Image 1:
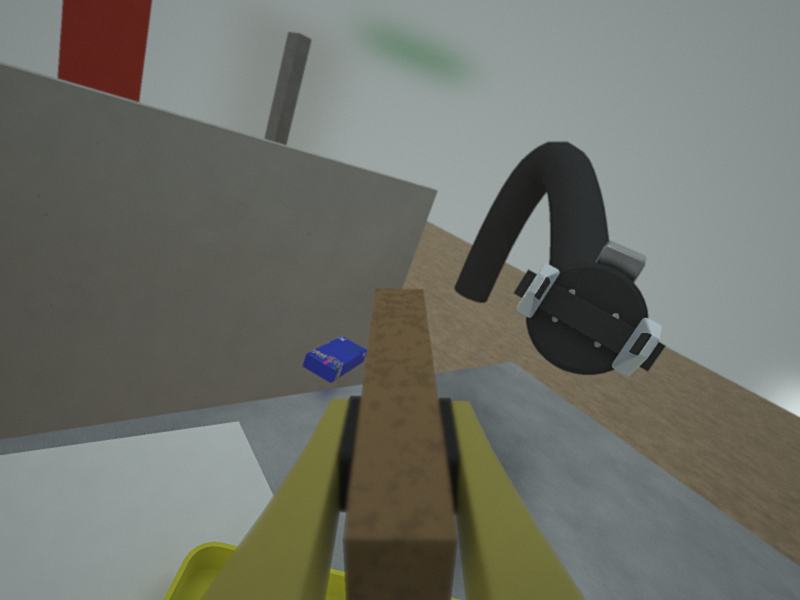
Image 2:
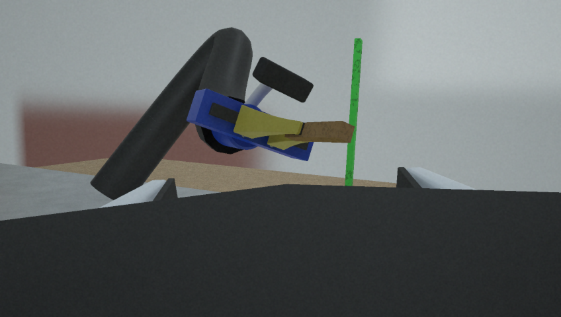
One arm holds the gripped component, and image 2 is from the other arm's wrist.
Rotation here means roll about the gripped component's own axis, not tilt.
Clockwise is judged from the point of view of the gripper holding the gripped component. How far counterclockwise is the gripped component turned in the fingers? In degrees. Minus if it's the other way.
0
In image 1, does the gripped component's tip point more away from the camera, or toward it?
away
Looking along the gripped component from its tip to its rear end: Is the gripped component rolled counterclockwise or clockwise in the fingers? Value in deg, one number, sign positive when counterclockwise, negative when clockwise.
0
